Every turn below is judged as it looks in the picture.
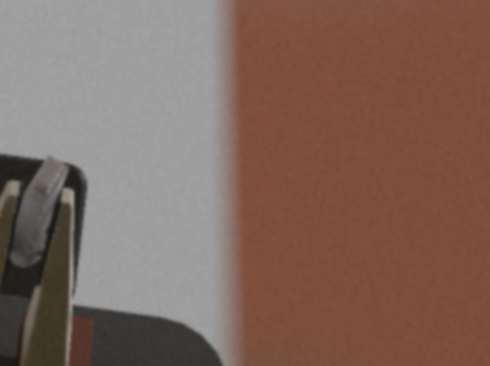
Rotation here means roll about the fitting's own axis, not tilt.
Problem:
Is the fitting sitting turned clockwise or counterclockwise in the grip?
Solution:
clockwise
